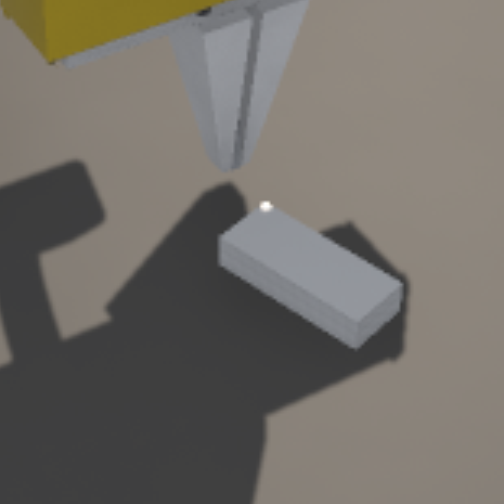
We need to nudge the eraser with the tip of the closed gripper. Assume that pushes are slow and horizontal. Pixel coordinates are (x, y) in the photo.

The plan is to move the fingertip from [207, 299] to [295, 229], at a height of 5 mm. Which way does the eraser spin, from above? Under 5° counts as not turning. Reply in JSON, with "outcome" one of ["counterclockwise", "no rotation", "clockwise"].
{"outcome": "clockwise"}
